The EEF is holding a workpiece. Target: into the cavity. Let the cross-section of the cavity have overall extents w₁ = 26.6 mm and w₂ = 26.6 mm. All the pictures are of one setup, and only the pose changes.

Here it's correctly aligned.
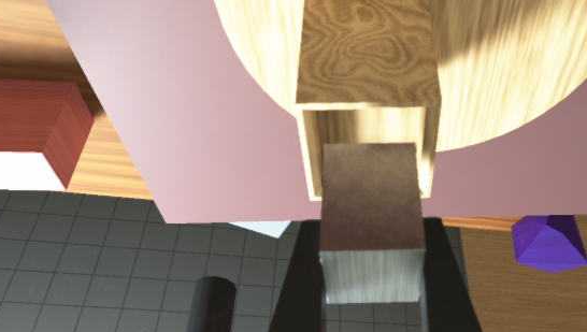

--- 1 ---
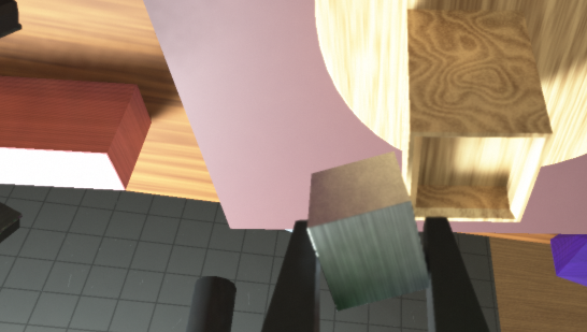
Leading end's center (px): (363, 200)

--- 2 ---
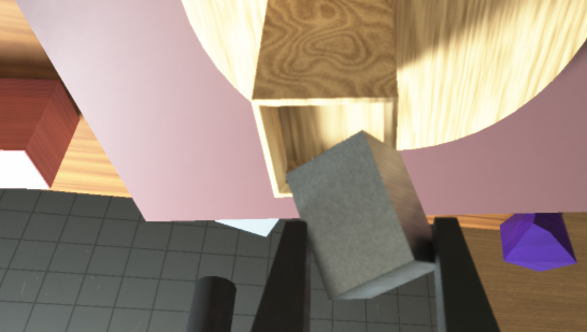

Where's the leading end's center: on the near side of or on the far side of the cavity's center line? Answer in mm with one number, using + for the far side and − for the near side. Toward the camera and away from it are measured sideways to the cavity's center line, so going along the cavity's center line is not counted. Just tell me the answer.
-5
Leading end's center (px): (344, 162)

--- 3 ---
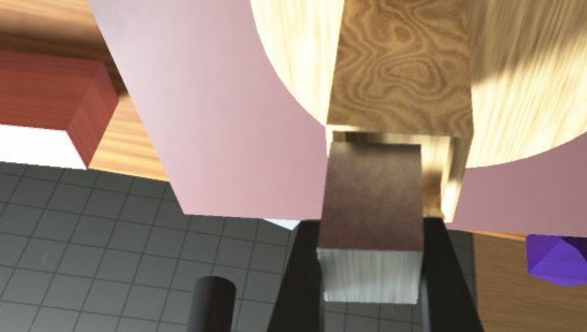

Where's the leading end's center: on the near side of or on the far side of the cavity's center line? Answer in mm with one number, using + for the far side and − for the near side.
-3
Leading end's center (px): (375, 174)

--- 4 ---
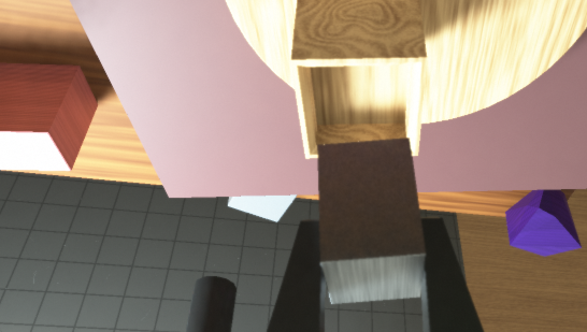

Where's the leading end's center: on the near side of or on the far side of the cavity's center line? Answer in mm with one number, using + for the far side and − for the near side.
-2
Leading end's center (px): (365, 169)

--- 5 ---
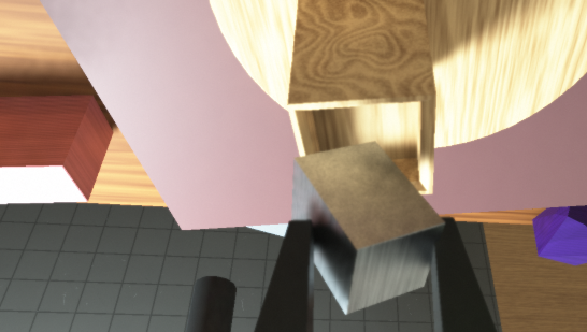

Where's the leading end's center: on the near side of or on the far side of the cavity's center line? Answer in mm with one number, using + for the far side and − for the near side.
3
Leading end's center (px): (332, 183)

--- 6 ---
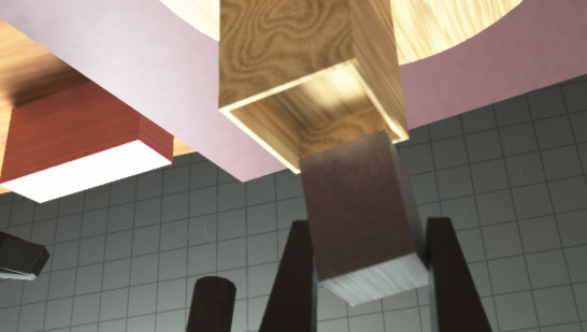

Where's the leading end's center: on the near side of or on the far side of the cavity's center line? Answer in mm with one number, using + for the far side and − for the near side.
4
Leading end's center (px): (356, 166)

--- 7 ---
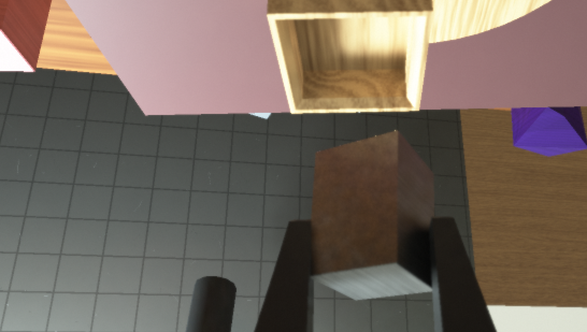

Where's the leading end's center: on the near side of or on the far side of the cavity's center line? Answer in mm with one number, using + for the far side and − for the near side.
11
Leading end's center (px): (376, 162)
